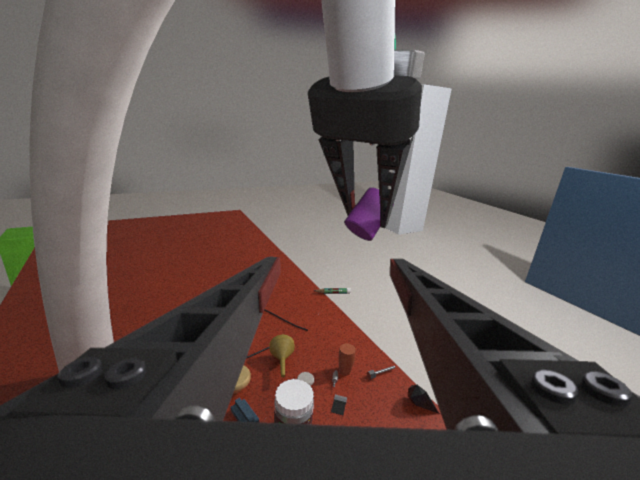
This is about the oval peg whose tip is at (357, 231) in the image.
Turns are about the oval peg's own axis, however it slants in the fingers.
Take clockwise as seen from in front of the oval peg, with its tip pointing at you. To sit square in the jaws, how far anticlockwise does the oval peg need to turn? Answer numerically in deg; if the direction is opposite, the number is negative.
30
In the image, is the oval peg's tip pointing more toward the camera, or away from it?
toward
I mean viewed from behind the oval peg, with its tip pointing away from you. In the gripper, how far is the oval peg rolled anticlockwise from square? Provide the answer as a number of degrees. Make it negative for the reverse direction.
30
